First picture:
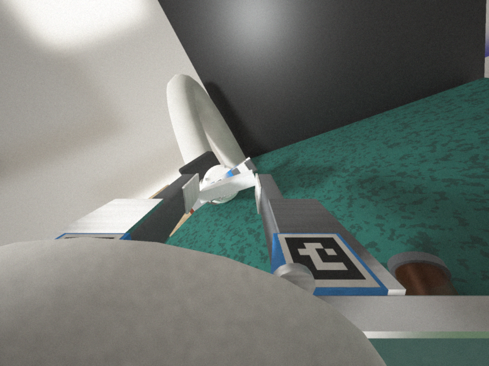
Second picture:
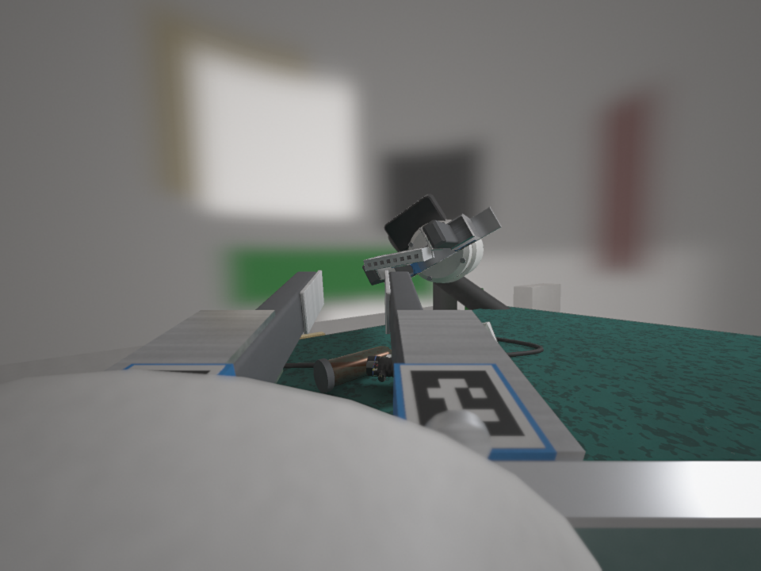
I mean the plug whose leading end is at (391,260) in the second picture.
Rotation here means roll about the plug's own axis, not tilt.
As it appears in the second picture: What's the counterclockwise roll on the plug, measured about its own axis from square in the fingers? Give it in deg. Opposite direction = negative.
-20
